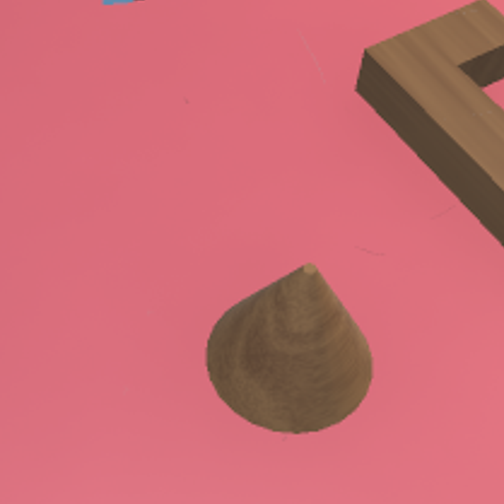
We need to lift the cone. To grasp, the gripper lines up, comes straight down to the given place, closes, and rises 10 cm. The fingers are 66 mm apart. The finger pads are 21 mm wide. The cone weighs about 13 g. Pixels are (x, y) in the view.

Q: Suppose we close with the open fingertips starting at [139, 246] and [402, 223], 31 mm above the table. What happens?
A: The fingers miss it, and close on air.
